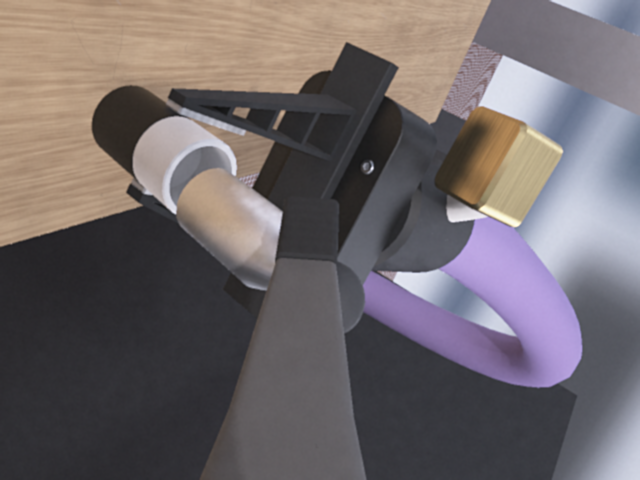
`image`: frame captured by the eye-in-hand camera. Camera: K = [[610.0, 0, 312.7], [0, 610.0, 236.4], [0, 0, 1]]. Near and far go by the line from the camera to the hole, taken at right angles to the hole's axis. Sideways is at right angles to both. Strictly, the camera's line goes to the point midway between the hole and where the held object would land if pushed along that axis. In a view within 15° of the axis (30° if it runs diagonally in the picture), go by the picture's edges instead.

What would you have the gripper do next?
Swing the gripped pawn's back end 2.0° closer to the camera, pivoting on its leading end. Shift the gripped pawn 3.1 mm up in the image and 2.7 mm farther from the camera. Then push it straight in.
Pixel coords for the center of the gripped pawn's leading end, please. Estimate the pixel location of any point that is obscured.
x=206, y=200
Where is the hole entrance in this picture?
x=201, y=179
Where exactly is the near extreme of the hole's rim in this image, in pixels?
x=179, y=161
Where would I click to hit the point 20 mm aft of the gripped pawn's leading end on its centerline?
x=259, y=243
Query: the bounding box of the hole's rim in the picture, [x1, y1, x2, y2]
[169, 146, 231, 212]
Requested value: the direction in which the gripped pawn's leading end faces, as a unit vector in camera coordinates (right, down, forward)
[-0.66, -0.50, 0.55]
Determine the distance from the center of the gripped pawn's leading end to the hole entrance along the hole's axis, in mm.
8.6
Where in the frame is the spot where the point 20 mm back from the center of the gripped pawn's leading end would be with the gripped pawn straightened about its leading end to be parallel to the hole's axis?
x=257, y=241
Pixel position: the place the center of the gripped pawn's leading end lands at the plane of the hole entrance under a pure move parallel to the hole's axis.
x=187, y=184
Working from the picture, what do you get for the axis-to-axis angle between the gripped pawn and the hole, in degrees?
2.0
